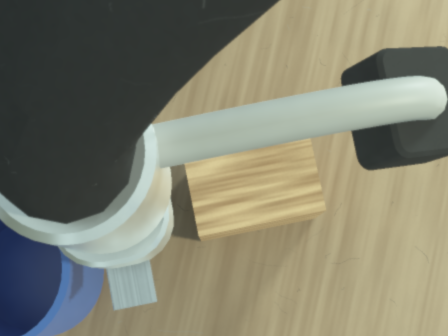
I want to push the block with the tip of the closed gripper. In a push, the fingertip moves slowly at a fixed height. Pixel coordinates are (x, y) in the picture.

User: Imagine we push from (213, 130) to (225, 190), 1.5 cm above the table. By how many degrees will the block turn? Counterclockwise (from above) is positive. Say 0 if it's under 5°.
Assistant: 26
